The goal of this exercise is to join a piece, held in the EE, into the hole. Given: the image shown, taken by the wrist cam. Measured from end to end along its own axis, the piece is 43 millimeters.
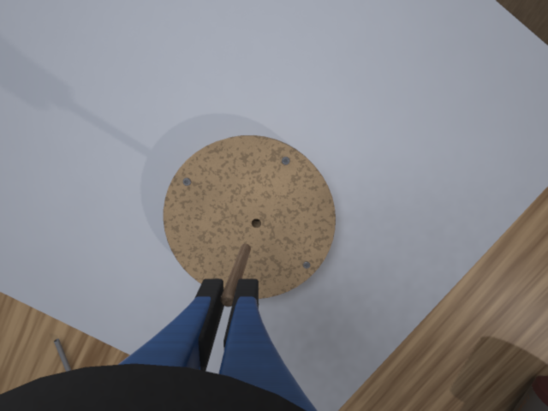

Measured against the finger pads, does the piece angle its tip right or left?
Right
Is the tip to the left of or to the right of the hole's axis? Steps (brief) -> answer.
Tip at [245, 247], hole at [256, 223]
Gap along the axis ≈ 29.1 mm
Pushed straight in, it lands at [250, 226]
Its miss has a component of 4.5 px left
Scale that way ≈ 1.72 px/mm
Offset = 4.5 / 1.72 = 2.6 mm
Final answer: Left
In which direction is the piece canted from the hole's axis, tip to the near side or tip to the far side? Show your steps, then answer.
If it were straight, the piece would be seen about 25° from end-on
It's seen about 27° from end-on
Its rear end leans 27 - 25 = 2° to the far side, so its tip points to the near side
Final answer: Near side
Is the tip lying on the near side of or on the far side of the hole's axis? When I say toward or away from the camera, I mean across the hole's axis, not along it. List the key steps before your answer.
Tip at [245, 247], hole at [256, 223]
Gap along the axis ≈ 29.1 mm
Pushed straight in, it lands at [250, 226]
Its miss has a component of 4.5 px to the far side
Scale that way ≈ 1.62 px/mm
Offset = 4.5 / 1.62 = 2.8 mm
Final answer: Far side
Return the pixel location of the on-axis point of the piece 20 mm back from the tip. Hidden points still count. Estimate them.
[238, 268]
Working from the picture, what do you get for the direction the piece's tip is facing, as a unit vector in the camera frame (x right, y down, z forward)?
[0.06, -0.29, 0.95]
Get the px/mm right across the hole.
1.7
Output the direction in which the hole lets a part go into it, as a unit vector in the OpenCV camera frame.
[0.00, -0.28, 0.96]
